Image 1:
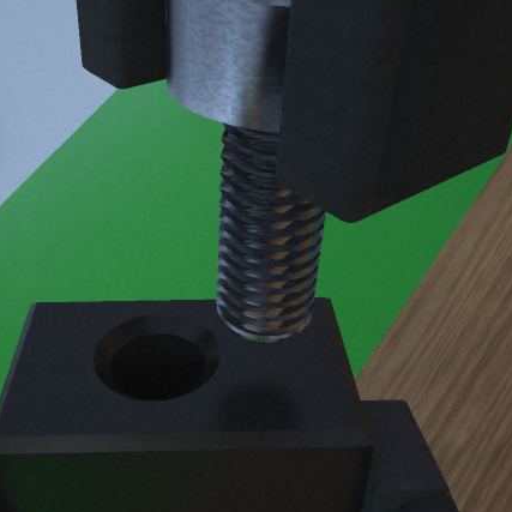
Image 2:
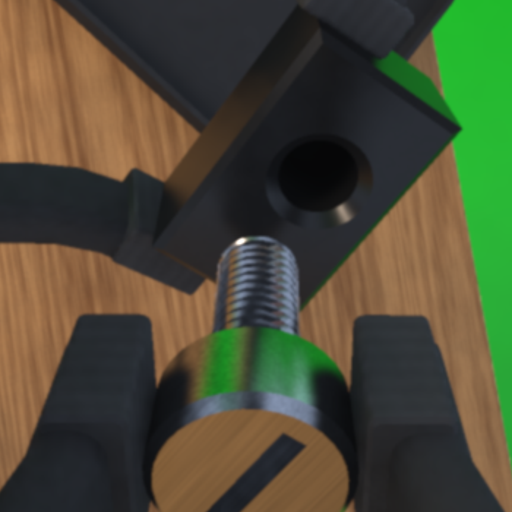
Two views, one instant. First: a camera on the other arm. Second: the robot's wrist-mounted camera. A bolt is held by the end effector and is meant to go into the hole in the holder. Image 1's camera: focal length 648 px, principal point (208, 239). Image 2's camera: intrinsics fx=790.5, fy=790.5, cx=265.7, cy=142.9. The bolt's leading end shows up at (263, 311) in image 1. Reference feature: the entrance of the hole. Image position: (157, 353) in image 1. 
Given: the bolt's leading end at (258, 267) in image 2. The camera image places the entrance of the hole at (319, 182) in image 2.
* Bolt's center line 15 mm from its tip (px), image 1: (272, 206)
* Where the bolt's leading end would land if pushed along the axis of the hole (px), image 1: (261, 363)
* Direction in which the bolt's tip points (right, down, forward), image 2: [0.01, -0.42, 0.91]
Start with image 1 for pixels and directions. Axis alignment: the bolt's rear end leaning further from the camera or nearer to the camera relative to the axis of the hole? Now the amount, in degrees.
Nearer, 2°
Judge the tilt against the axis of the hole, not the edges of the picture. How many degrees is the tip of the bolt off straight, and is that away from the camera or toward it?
2°, away from the camera
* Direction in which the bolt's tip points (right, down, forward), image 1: [-0.02, 0.83, 0.56]
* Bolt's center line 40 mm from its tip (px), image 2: (250, 481)
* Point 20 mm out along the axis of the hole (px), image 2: (332, 252)
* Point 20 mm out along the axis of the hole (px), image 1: (149, 224)
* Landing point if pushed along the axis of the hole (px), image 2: (257, 237)
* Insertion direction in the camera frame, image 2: [-0.03, -0.41, 0.91]
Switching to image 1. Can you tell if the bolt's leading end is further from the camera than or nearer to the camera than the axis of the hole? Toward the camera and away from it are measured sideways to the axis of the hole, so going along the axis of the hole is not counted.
Nearer
